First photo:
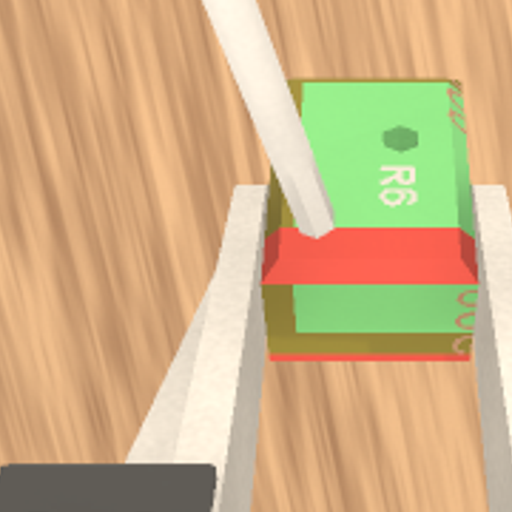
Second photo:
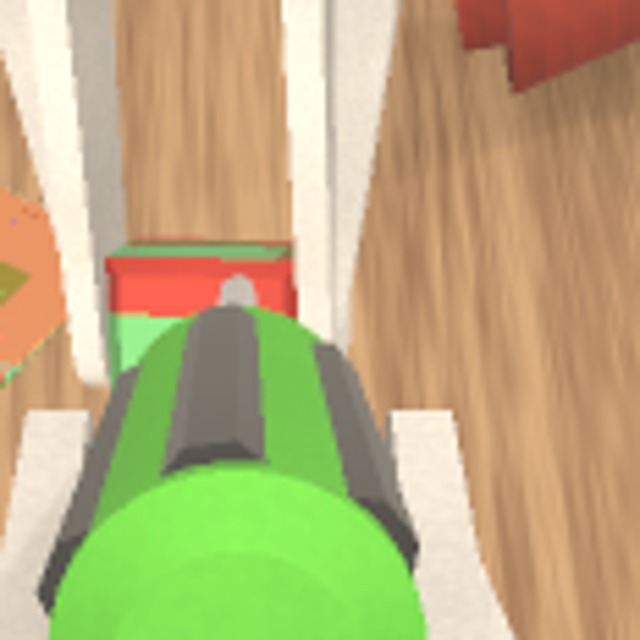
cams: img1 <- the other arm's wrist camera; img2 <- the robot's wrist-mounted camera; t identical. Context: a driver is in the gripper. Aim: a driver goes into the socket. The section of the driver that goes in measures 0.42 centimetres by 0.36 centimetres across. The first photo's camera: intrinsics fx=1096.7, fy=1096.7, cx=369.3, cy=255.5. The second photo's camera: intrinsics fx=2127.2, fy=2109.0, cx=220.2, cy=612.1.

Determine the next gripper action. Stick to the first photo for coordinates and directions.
Swing the driver's rear end 12 degrees right and 4 degrees to the far side, pivoting on its tip. Shift the driver 9.3 mm right and 18.1 mm to the far side. Then push it straight in.

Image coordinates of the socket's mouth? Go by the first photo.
[400, 138]

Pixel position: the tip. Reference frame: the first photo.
[318, 224]

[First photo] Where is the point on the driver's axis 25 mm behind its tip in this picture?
[248, 47]

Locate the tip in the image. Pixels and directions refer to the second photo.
[238, 292]

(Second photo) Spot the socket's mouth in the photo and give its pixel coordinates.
[173, 435]

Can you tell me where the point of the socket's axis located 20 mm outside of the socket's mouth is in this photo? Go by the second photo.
[129, 479]

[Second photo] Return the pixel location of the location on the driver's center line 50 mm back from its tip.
[238, 353]

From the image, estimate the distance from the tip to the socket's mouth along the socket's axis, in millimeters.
4.6 mm

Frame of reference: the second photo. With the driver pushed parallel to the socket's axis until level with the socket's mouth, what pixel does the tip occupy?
[246, 285]

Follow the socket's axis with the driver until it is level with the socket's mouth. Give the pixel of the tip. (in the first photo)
[319, 253]

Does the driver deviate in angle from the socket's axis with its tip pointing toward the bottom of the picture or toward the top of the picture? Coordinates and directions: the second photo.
down
